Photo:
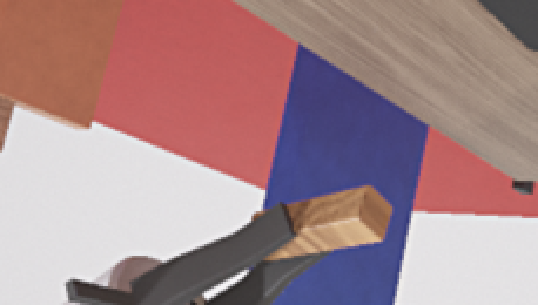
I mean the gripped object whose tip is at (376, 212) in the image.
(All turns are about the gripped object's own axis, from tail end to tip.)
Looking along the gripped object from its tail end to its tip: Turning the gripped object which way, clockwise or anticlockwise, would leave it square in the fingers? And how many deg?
19° clockwise
